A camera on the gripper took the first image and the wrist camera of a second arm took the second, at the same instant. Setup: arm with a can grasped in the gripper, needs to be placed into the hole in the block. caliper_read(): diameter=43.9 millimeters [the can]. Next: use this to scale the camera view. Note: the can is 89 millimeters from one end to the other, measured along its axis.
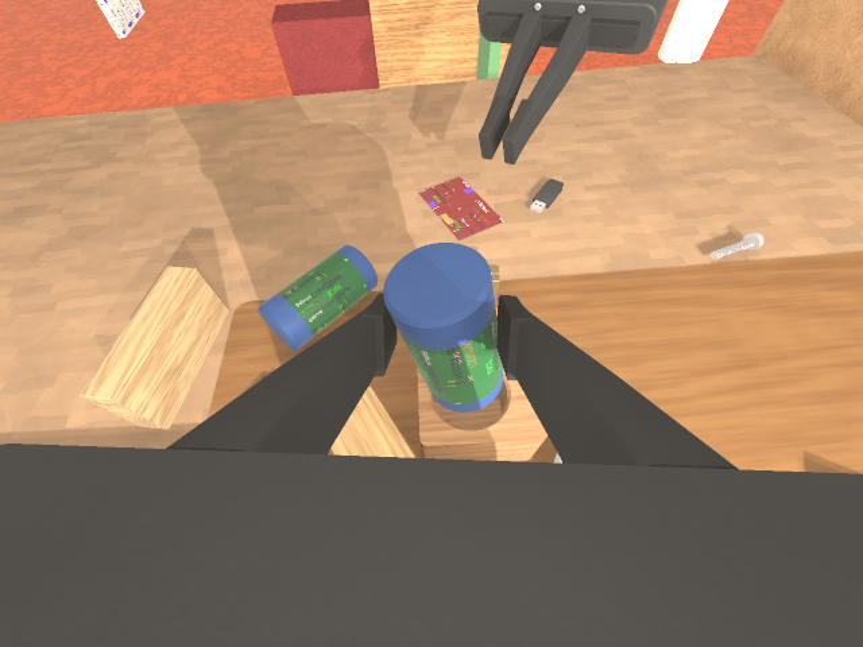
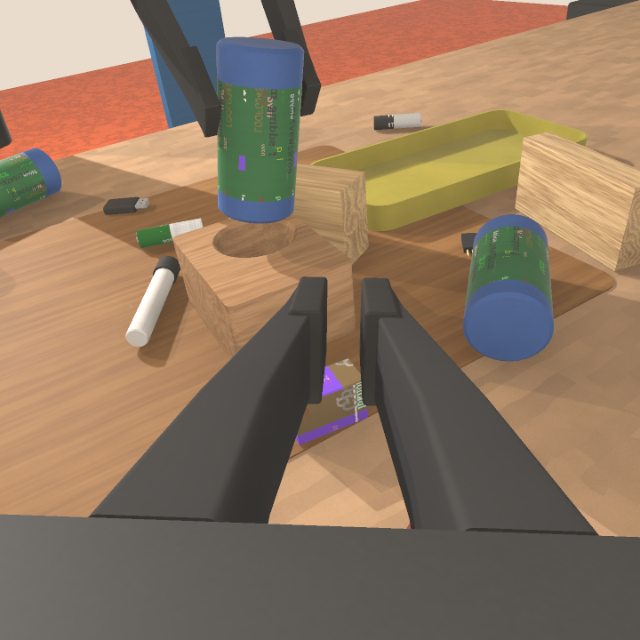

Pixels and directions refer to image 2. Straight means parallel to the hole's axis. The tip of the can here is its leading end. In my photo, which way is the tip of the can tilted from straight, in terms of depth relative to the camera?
Toward the camera
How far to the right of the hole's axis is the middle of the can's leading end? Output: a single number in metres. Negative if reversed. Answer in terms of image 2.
0.0034
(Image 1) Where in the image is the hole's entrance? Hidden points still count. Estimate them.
(469, 390)
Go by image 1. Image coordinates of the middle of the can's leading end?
(465, 377)
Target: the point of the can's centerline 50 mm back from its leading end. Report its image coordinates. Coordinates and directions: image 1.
(451, 331)
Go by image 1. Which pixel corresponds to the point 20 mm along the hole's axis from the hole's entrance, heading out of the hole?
(471, 375)
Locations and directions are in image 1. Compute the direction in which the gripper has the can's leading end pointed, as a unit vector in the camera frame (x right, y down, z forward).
[0.21, 0.55, 0.81]
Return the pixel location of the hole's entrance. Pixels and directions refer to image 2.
(254, 236)
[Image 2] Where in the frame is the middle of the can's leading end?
(256, 210)
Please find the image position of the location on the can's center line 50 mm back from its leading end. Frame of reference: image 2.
(258, 121)
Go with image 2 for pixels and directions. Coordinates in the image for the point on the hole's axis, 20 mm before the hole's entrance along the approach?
(249, 205)
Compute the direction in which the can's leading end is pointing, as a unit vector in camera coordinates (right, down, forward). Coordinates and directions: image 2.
[-0.09, 0.84, 0.53]
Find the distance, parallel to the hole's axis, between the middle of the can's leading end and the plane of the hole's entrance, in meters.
0.0164 m
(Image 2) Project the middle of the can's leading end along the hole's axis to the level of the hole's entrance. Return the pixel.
(260, 235)
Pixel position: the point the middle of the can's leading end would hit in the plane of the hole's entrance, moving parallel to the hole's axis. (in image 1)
(463, 389)
